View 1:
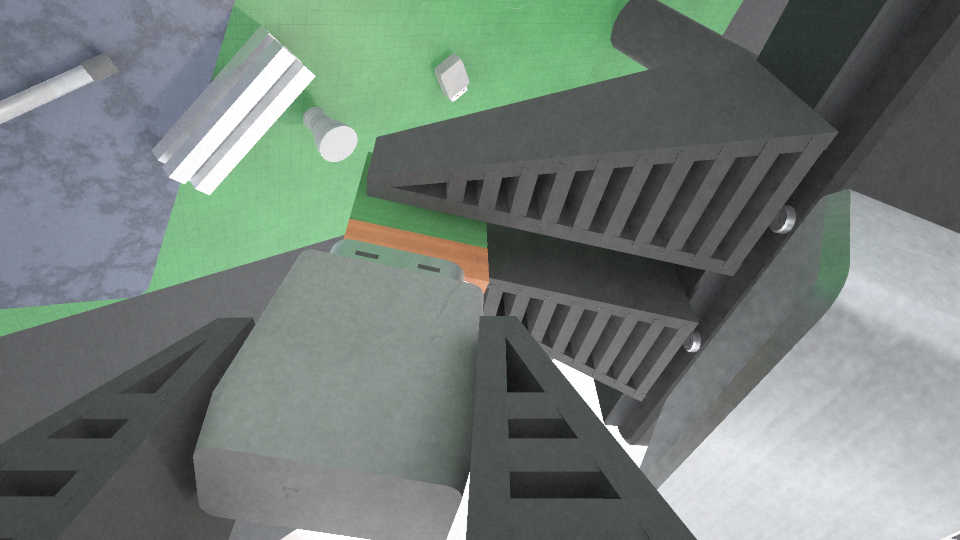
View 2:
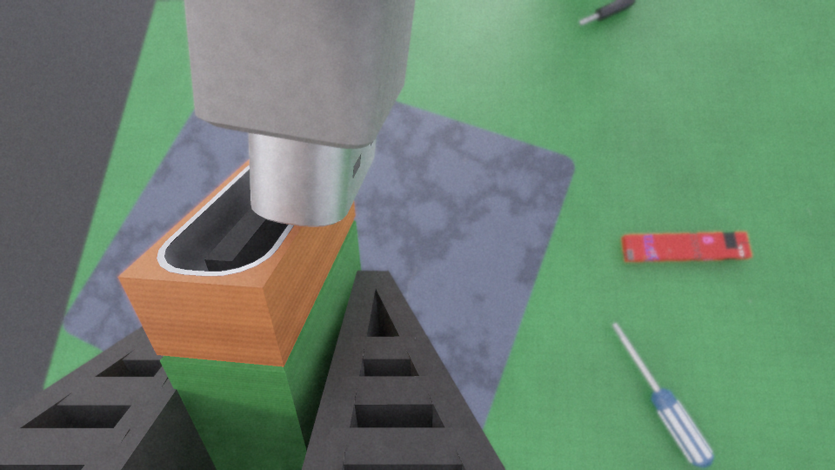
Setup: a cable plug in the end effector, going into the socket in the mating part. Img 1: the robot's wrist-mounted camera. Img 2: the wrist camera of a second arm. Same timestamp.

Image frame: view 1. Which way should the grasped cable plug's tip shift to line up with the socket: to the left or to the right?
Right

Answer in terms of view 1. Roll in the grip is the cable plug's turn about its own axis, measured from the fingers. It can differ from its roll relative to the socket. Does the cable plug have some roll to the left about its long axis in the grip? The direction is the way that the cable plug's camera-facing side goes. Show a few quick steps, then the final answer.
Across its leading end, its midline runs from [331, 255] to [463, 283]
Square in the fingers, that would run from [332, 270] to [464, 269]
So it's rolled about 15° to the right
=> No

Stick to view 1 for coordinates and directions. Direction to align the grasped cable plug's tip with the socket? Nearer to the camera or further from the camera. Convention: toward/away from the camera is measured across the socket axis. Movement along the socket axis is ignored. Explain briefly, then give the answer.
View 1: leading end at [398, 270], socket at [410, 290]
View 2: leading end at [323, 177], socket at [260, 201]
Let g be the gap along the axis, d the offset away from view 1's camera, and s the offset to the right in view 1
s ≈ -2.3 mm
In view 1 it looks -3.0 mm out along the axis: 0.72 g + 0.7 d + 0.01 s = -3.0
In view 2 it looks 6.1 mm across the axis (right is positive): -0.91 d - 0.41 s = 6.1
Solving: g = 1.4 mm, d = -5.7 mm
=> Further

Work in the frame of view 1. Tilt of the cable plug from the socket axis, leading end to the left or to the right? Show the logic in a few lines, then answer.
Leading end at [398, 270]
30 mm back along its center line: [349, 431]
If it were straight, that would be at [370, 458]
The difference has a component of 23.1 px to the left
At about 9.67 px/mm, that's 23.1 / 9.67 = 2.4 mm
Its tail end leans asin(2.4 / 30) = 5° that way, so its leading end points to the right
=> Right

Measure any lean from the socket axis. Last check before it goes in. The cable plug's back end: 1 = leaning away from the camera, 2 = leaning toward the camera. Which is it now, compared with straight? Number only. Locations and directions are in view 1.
2

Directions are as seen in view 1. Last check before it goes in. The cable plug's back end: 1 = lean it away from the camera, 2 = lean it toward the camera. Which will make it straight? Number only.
1

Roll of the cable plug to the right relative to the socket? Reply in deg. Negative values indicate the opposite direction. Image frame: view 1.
-3

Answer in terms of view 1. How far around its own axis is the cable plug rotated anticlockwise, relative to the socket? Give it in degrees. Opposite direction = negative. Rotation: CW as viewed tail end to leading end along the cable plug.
3
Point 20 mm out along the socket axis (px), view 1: [398, 397]
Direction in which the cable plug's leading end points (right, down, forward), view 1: [0.02, -0.55, 0.84]
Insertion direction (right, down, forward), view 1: [-0.03, -0.68, 0.73]
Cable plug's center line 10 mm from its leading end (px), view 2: [328, 68]
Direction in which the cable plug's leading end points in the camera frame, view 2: [-0.15, 0.87, 0.48]
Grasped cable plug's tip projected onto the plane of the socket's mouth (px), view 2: [325, 190]
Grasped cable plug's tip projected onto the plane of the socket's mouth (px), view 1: [399, 263]
